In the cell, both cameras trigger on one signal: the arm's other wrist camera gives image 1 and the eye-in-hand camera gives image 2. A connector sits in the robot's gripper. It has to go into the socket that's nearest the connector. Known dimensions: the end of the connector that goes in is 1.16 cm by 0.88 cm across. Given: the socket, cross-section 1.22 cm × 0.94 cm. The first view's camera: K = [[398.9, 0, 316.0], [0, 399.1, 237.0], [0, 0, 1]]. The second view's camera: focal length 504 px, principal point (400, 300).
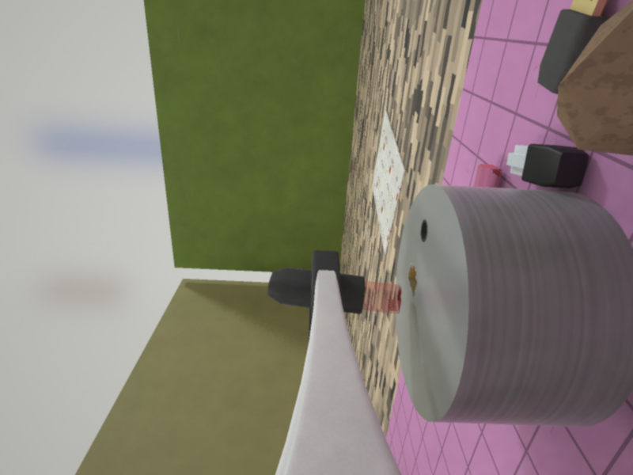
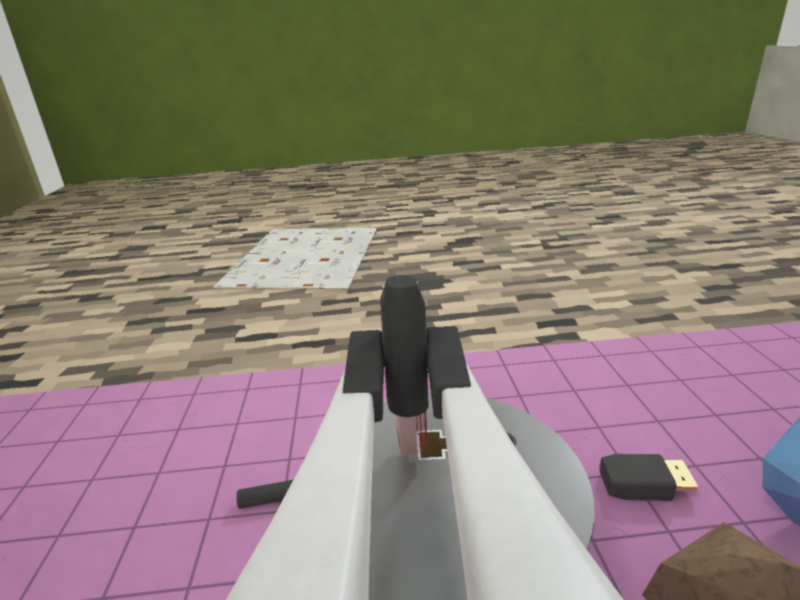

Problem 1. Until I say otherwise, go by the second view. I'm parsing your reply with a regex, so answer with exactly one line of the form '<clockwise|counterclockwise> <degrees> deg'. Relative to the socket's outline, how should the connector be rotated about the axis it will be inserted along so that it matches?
clockwise 6.0 deg
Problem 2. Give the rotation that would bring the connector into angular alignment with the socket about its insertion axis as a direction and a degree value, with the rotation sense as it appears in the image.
clockwise 6.0 deg
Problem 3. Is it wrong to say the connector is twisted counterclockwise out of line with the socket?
No
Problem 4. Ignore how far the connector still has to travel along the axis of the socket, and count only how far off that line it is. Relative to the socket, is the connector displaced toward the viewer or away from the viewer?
Toward the viewer
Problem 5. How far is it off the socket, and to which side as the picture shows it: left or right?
7 mm to the left
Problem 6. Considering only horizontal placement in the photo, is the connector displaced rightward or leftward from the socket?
It's displaced leftward.
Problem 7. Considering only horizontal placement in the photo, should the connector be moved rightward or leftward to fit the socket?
It should be moved rightward.
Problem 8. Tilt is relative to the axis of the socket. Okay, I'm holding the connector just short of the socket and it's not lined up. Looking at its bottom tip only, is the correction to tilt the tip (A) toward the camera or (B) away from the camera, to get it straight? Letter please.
B
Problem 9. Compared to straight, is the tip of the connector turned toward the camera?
Yes
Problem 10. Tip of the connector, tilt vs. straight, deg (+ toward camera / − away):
6.6°
